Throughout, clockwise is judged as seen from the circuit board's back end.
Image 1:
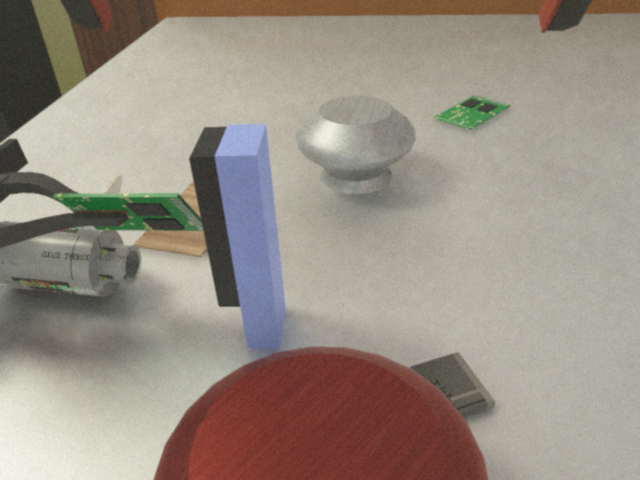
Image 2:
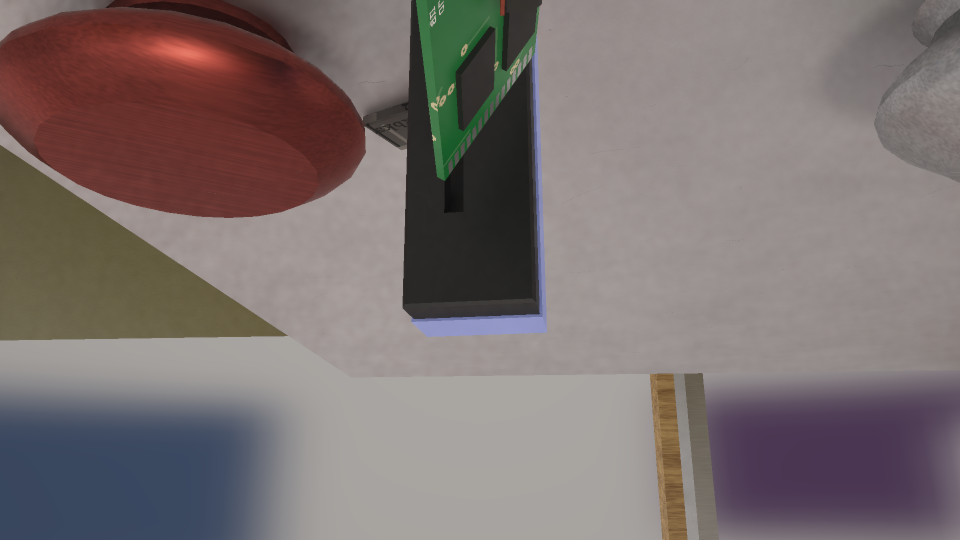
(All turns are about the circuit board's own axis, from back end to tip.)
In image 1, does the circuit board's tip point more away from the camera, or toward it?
toward

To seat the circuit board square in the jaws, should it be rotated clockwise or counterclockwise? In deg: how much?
31° counterclockwise

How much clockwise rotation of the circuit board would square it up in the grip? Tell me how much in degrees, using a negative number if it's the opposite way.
-31
